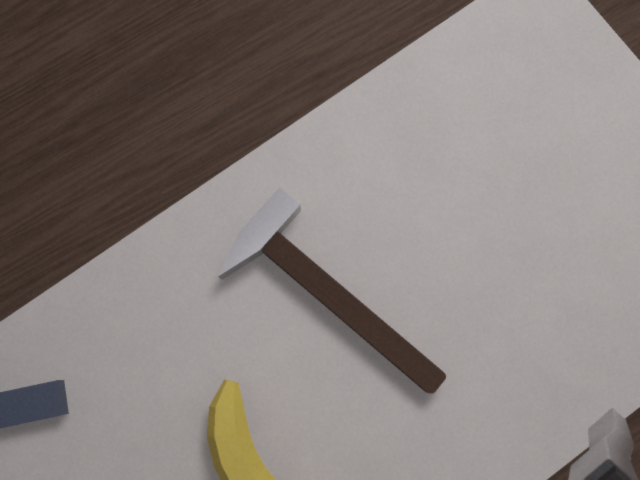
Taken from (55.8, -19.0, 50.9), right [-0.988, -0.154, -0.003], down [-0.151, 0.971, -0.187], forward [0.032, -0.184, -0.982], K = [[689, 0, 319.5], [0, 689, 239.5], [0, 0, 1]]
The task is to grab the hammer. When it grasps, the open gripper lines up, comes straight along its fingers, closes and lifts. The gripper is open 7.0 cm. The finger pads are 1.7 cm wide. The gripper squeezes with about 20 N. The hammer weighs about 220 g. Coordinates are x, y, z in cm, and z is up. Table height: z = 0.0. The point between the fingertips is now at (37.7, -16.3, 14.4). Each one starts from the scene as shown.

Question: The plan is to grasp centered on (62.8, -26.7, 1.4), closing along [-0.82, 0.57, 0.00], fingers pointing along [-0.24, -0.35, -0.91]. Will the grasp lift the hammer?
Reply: Yes

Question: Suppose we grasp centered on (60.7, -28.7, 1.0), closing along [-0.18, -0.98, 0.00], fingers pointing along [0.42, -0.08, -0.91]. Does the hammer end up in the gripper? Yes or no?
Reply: Yes

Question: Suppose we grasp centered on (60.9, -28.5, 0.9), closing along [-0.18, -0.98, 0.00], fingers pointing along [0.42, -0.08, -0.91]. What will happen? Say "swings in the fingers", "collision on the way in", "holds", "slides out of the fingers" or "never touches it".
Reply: holds

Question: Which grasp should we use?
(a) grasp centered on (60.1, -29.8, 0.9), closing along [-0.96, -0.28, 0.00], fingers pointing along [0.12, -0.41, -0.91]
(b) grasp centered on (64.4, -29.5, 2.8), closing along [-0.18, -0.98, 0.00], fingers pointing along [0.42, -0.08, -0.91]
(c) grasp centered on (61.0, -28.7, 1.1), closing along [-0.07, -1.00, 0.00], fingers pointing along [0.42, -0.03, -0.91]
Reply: (c)
